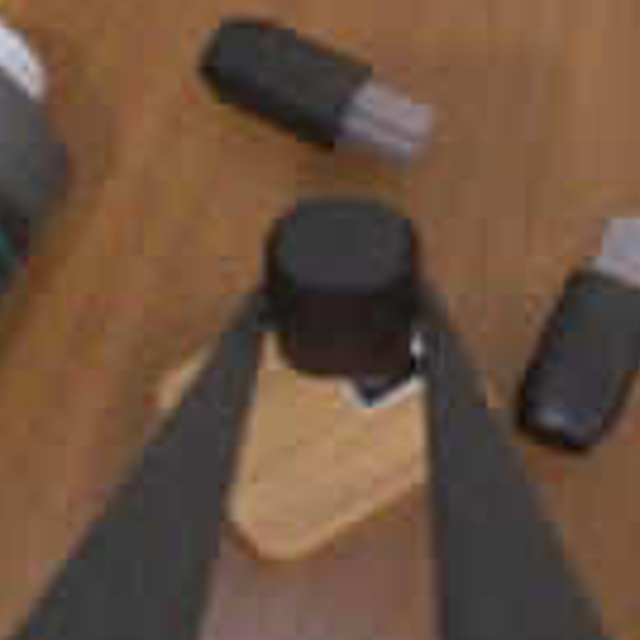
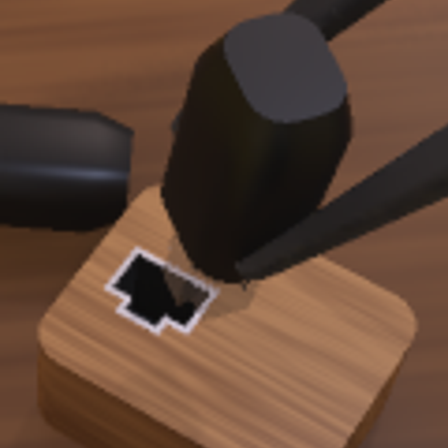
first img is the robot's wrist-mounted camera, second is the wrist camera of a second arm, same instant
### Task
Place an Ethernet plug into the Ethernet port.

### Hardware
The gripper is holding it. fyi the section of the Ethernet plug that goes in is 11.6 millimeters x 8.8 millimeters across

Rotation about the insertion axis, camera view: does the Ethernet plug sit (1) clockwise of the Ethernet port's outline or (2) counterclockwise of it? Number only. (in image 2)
1

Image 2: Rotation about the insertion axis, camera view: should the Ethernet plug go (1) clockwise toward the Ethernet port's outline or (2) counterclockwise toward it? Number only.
2

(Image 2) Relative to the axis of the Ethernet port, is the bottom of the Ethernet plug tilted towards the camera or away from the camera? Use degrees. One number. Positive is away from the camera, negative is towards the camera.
3

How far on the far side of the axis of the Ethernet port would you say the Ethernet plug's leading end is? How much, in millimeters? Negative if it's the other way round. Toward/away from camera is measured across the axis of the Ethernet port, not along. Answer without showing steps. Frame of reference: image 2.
-4.8

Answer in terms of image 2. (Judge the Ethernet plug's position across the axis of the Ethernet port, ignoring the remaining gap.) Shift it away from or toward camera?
Away

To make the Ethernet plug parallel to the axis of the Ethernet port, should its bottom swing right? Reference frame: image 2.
yes

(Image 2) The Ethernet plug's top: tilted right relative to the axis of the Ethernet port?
yes
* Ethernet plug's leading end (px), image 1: [346, 361]
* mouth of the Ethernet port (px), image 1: [386, 372]
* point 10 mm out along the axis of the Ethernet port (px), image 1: [394, 351]
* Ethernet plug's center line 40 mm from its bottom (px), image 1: [342, 259]
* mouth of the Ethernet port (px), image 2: [161, 290]
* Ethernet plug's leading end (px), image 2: [208, 278]
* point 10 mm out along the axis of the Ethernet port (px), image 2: [167, 249]
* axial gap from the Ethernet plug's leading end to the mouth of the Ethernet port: 11.7 mm
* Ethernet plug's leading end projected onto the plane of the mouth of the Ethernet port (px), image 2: [199, 325]
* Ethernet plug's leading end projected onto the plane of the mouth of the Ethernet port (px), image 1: [340, 386]

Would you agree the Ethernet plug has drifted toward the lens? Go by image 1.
Yes
